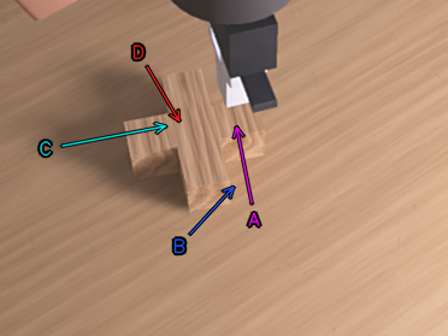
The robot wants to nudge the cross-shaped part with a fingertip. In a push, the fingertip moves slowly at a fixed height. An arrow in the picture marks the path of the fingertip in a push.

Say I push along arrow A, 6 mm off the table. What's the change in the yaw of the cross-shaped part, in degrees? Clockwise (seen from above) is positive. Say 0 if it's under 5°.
-31
